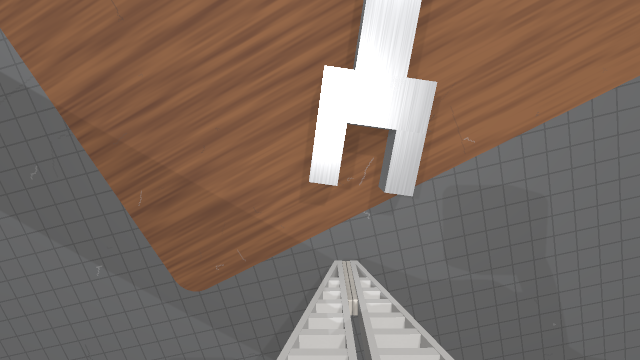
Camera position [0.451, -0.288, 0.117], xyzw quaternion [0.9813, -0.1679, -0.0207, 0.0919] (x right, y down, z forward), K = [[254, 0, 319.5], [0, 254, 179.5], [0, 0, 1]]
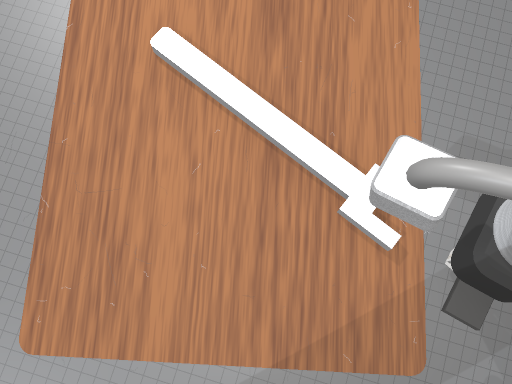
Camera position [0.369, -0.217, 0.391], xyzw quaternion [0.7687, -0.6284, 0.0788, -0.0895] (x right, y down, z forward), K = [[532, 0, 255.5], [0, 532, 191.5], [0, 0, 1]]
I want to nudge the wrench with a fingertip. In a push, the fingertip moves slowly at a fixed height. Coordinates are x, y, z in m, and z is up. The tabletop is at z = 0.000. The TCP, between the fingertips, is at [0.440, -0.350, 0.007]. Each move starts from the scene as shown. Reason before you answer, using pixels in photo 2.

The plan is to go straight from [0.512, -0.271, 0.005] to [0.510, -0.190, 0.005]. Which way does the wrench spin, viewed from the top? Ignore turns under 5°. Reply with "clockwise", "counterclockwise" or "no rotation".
Center of mass: [288, 136]
Path: [357, 146] to [252, 129]
Looking along the push, its line passes 0.002 m right of the center of mass.
That leaves almost no lever to turn it.
Answer: no rotation

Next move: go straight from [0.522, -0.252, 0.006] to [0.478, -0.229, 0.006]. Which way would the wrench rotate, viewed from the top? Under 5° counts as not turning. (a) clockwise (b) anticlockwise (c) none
Center of mass: [288, 136]
Path: [335, 129] to [296, 177]
Looking along the push, its line passes 0.024 m left of the center of mass.
Pushing on the left turns it clockwise.
Answer: a

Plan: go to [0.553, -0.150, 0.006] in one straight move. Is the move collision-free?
Path of the gripper's tip: [451, 259] to [213, 68]
Height above the table: 0.007 m to 0.006 m
After 0.061 m, a finger hits the wrench at [386, 193].
Answer: No
